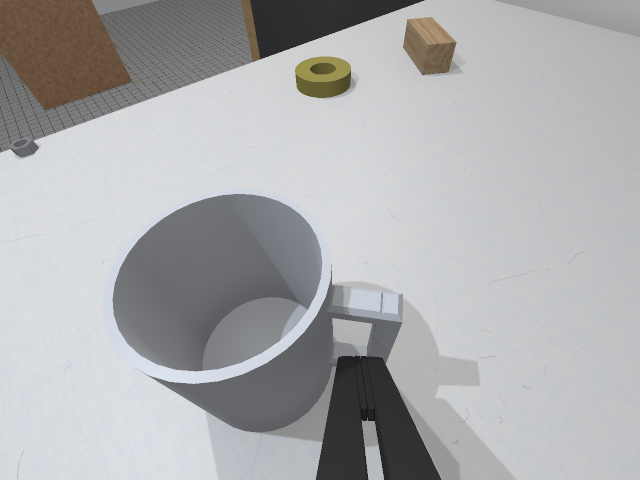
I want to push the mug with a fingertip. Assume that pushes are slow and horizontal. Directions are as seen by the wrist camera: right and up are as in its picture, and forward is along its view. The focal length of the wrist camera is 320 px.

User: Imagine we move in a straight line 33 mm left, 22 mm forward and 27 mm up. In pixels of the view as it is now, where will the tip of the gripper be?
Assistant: (284, 288)

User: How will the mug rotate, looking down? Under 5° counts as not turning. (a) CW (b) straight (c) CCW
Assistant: c

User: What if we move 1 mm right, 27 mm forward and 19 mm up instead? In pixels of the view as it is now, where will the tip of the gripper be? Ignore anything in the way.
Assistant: (355, 301)
